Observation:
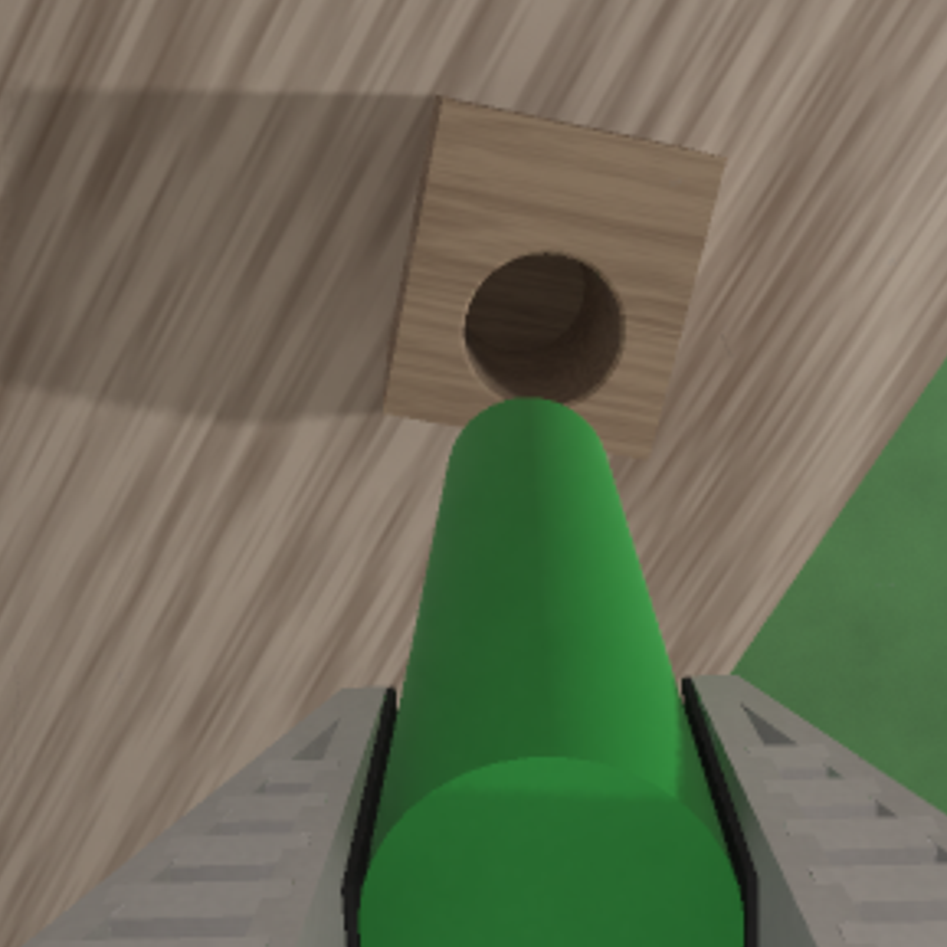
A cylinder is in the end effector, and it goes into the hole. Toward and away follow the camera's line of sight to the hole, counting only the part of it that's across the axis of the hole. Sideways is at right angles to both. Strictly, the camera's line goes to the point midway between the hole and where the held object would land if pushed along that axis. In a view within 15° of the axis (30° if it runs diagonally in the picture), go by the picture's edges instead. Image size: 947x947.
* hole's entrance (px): [543, 332]
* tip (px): [527, 476]
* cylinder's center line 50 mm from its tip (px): [533, 593]
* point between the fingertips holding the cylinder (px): [539, 715]
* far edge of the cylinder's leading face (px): [556, 547]
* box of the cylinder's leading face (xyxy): [447, 398, 608, 551]
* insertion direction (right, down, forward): [-0.05, -0.26, 0.96]
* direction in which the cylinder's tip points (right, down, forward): [0.04, -0.20, 0.98]

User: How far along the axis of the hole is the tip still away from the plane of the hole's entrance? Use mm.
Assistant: Hard to tell at this size: roughly 31 to 54 mm. A closer look would help.
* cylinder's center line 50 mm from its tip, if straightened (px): [570, 615]
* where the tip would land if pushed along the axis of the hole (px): [506, 406]

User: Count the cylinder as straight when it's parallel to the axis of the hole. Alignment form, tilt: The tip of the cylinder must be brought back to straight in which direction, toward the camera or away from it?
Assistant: The tip must be brought back 5° toward the camera.

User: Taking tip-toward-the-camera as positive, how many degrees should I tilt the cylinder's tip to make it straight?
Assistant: 5 degrees

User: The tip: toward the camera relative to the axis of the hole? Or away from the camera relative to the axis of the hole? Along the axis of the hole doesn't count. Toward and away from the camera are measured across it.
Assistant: away

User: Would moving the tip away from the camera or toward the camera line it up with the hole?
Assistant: toward

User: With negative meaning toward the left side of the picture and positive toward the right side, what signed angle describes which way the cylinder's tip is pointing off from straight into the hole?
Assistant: +4°

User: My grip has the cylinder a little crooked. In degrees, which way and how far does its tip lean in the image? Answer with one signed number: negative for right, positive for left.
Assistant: -4°
